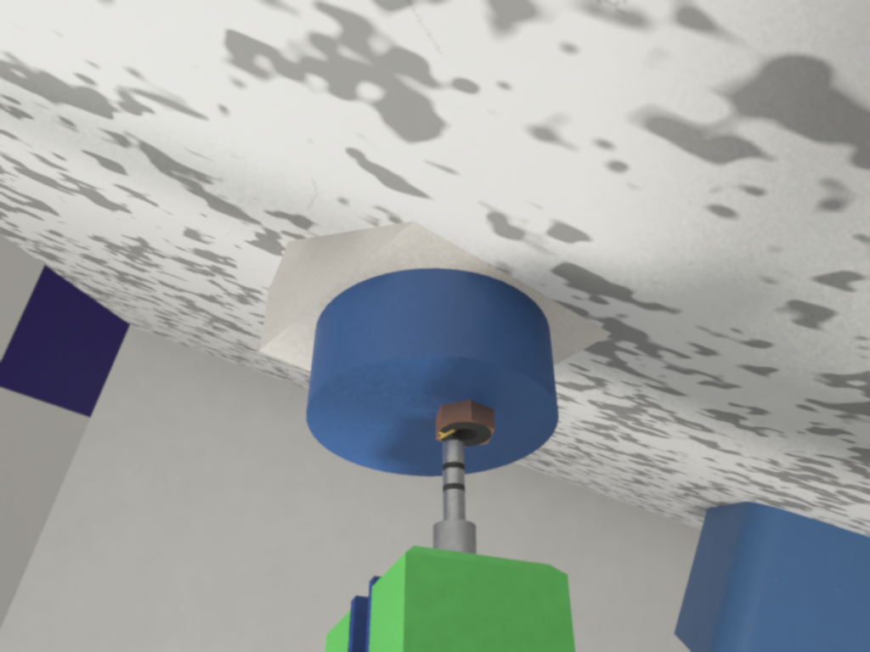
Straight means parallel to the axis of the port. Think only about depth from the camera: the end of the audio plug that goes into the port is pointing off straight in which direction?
Toward the camera

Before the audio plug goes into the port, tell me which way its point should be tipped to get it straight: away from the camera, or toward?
Away

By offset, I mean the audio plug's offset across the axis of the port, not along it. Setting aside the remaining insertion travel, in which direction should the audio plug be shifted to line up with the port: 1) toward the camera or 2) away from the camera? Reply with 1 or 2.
2

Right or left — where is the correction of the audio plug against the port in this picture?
Right

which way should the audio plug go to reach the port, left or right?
right
